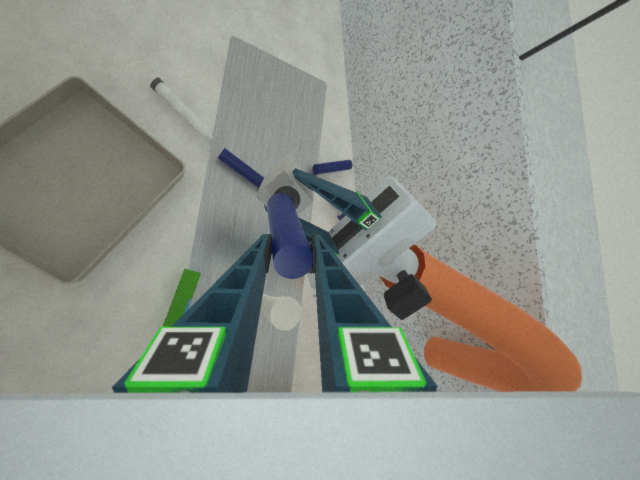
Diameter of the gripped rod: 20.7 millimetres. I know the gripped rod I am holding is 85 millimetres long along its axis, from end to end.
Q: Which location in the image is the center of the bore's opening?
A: (286, 199)
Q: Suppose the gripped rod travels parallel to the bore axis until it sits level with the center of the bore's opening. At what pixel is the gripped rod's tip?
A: (281, 199)
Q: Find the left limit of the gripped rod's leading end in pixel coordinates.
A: (267, 203)
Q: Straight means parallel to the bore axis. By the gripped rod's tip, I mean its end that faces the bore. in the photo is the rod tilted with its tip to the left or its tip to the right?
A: left
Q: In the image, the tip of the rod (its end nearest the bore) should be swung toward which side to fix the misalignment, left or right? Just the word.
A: right
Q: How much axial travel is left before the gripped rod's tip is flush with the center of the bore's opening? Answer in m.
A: Unclear at this size: probably 0.0000 to 0.0210 m. A closer look would settle it.
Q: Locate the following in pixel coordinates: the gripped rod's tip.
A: (280, 205)
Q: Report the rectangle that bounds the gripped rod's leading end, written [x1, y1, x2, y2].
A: [267, 193, 293, 217]
